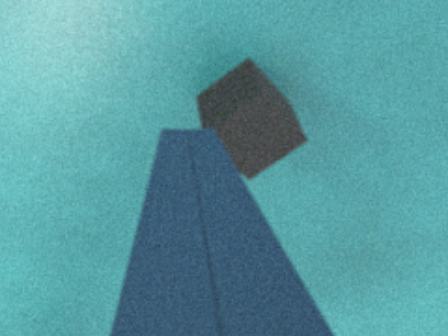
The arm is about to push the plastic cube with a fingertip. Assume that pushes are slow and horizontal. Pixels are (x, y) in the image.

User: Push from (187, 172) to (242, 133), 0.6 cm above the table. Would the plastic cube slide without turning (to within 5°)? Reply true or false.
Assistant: false
